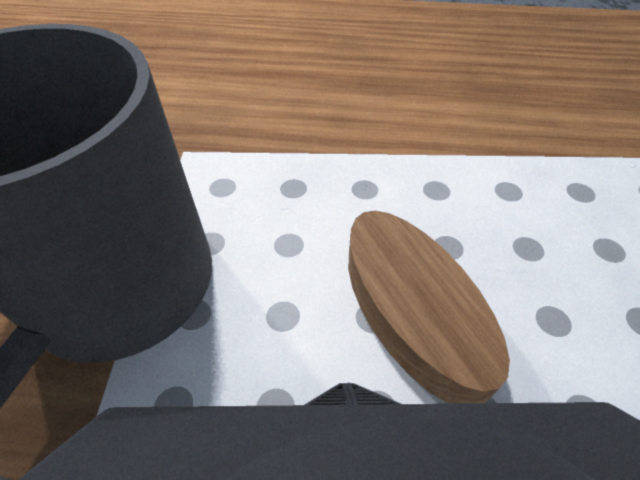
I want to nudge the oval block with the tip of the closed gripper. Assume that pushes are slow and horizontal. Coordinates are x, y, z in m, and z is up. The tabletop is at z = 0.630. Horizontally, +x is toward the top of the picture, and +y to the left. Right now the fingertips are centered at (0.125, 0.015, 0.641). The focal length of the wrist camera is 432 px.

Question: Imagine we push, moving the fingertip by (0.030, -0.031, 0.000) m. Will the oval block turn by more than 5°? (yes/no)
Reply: yes

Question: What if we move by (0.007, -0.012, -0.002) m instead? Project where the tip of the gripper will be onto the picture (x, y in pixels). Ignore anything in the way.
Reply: (375, 373)

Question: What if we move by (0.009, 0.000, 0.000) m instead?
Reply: (345, 367)

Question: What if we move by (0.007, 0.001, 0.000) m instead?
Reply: (342, 372)

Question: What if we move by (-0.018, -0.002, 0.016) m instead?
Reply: (358, 432)
